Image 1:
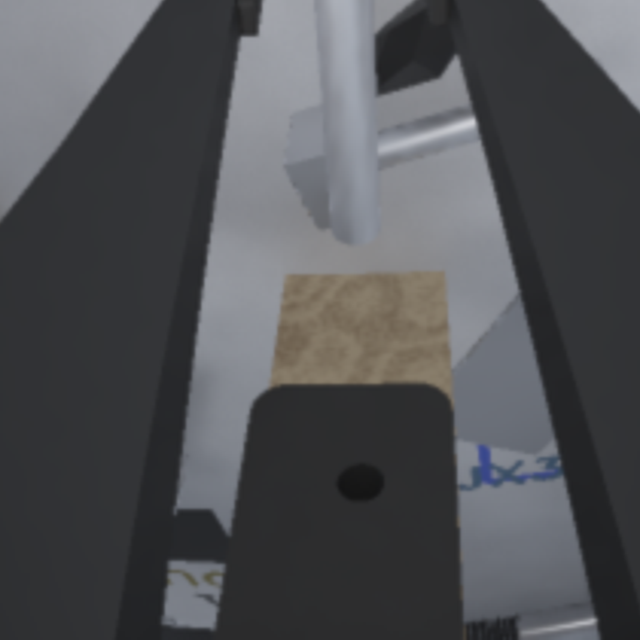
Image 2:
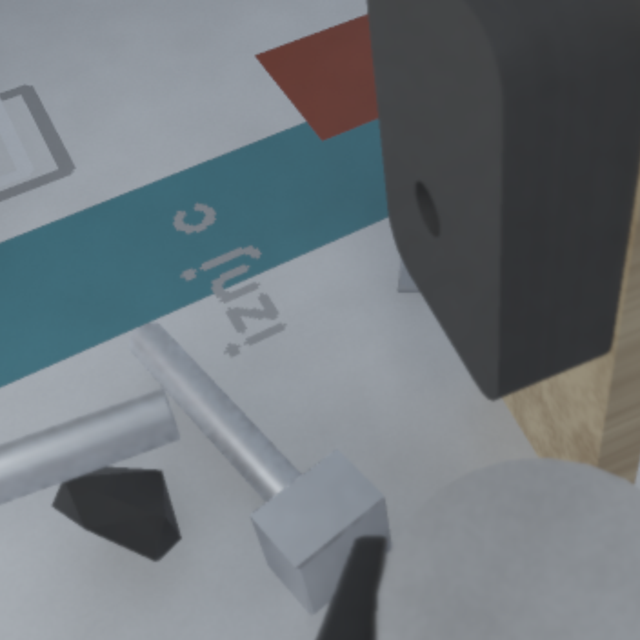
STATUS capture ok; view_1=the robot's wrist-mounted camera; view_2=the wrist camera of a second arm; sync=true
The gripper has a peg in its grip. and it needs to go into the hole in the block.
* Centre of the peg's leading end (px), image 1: [356, 228]
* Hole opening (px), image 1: [360, 482]
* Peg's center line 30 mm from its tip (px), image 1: [347, 66]
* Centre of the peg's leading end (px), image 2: [171, 413]
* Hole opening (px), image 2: [427, 209]
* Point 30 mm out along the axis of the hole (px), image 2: [207, 287]
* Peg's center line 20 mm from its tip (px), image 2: [25, 465]
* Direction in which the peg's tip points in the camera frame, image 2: [0.92, -0.32, 0.23]
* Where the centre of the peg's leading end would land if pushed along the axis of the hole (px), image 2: [431, 314]
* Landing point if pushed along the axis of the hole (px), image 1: [370, 379]
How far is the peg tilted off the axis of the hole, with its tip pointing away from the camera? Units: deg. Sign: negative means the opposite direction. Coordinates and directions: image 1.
0
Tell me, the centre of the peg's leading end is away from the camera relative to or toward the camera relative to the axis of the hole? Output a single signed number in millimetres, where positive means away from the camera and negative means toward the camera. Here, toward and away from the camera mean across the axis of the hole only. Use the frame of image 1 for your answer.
22.5
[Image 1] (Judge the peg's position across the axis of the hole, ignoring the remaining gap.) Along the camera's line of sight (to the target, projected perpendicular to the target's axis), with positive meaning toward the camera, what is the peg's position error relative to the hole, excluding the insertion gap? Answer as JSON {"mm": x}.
{"mm": -22.5}
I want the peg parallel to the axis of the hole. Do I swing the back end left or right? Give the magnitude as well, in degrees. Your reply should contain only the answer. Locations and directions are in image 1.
Left, 2°
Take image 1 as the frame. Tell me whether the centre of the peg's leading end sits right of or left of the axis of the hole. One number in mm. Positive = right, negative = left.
3.6
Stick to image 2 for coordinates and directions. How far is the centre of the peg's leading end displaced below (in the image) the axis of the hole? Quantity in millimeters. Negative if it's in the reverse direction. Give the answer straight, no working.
13.9
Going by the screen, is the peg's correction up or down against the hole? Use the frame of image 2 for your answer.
The correction is up on the screen.
